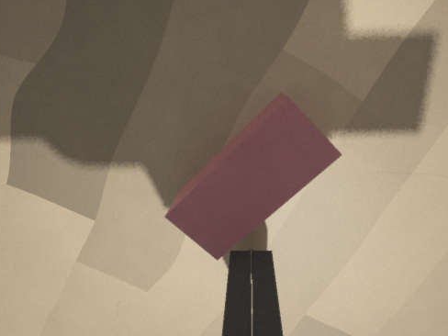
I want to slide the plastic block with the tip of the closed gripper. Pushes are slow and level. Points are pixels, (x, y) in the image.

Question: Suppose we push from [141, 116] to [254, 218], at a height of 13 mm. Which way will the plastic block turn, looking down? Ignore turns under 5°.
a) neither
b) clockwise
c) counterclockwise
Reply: c
